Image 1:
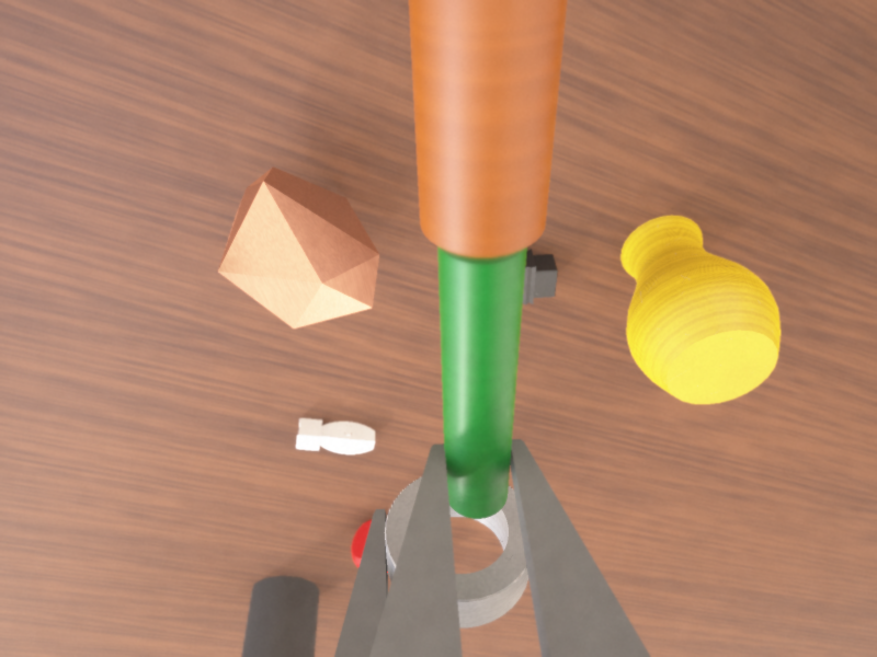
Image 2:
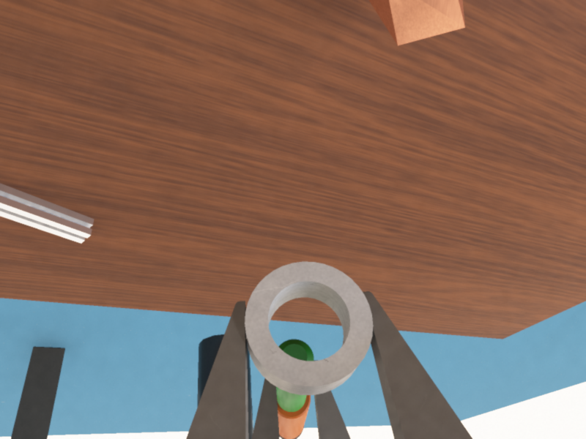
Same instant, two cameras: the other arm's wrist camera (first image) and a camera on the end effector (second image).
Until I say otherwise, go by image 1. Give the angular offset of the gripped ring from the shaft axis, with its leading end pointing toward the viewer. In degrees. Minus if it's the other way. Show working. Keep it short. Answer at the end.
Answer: Leading end at (460, 528)
10 mm back along its center line: (458, 555)
If it were straight, that would be at (460, 554)
The difference has a component of 0.7 px toward the viewer
At about 4.41 px/mm, that's 0.7 / 4.41 = 0.2 mm
Its back end leans asin(0.2 / 10) = 1° that way, so its leading end points away from the viewer
Final answer: -1
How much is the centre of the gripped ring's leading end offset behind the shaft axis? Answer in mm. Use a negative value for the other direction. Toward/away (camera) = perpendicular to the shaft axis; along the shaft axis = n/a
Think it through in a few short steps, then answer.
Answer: Image 1: leading end at (460, 528), shaft at (476, 498)
Image 2: leading end at (305, 333), shaft at (294, 356)
Let g be the gap along the axis, d the offset away from image 1's camera, and s the offset to the right in image 1
s ≈ -3.1 mm
In image 1 it looks 5.9 mm out along the axis: 0.56 g - 0.83 d - 0.02 s = 5.9
In image 2 it looks 6.0 mm out along the axis: 0.26 g + 0.93 d - 0.25 s = 6.0
Solving: g = 13.3 mm, d = 1.9 mm
Final answer: 1.9
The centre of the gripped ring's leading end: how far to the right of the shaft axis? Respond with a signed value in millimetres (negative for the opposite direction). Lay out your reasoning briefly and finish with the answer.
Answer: Leading end at (460, 528), shaft at (476, 498)
Gap along the axis ≈ 13.3 mm
Pushed straight on, it lands at (459, 489)
Its miss has a component of 16.7 px to the left
Scale that way ≈ 5.45 px/mm
Offset = 16.7 / 5.45 = 3.1 mm
Final answer: -3.1
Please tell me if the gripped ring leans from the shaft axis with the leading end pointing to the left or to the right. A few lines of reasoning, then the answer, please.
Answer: Leading end at (460, 528)
10 mm back along its center line: (458, 555)
If it were straight, that would be at (460, 554)
The difference has a component of 1.7 px to the left
At about 4.79 px/mm, that's 1.7 / 4.79 = 0.4 mm
Its back end leans asin(0.4 / 10) = 2° that way, so its leading end points to the right
Final answer: right
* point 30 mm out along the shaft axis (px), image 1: (474, 579)
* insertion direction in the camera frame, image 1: [-0.03, -0.75, -0.66]
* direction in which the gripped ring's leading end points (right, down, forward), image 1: [0.01, -0.76, -0.65]
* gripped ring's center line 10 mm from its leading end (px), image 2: (309, 319)
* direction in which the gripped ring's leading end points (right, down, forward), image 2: [-0.05, 0.53, 0.85]
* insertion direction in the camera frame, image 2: [-0.02, 0.54, 0.84]
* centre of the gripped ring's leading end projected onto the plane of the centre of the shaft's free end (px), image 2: (303, 348)
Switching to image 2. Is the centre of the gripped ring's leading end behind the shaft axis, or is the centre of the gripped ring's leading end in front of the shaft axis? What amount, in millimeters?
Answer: behind, 2.7 mm
